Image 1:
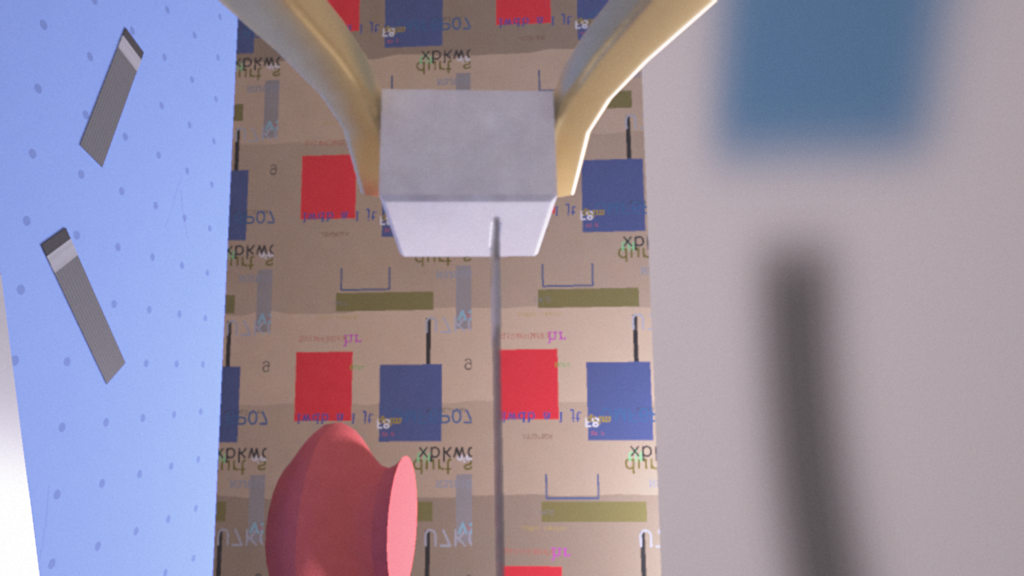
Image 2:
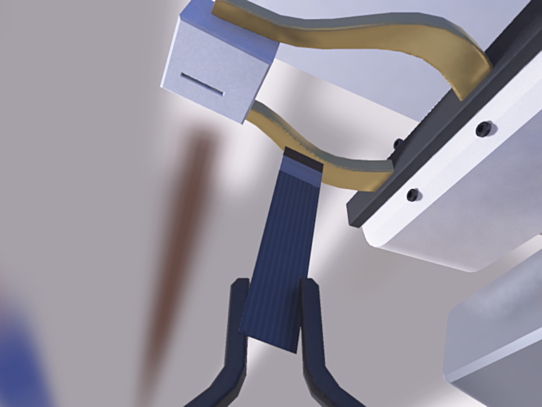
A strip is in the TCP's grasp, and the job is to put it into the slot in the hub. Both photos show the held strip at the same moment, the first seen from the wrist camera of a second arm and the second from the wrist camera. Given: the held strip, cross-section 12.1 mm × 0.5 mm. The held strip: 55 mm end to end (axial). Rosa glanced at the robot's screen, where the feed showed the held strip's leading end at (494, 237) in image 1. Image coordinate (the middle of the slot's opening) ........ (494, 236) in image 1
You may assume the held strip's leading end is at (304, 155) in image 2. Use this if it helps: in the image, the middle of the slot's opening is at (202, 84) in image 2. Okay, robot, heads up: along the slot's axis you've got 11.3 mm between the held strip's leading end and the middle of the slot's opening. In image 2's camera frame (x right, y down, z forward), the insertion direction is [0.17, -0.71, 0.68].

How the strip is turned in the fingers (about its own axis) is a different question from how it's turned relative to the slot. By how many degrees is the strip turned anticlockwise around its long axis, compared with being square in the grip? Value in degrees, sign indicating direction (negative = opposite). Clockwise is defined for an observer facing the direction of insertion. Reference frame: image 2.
-24

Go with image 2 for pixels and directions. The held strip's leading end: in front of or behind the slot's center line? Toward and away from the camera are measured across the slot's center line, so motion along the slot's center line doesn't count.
behind
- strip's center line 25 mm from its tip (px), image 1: (498, 500)
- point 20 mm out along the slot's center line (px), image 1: (497, 366)
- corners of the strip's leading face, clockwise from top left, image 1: (494, 217), (499, 217), (494, 255), (490, 255)
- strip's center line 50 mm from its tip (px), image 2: (272, 318)
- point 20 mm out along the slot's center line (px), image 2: (179, 125)
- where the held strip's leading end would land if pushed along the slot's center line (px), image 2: (309, 131)
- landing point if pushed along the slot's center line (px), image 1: (492, 134)

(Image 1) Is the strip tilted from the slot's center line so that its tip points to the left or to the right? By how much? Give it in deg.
0°
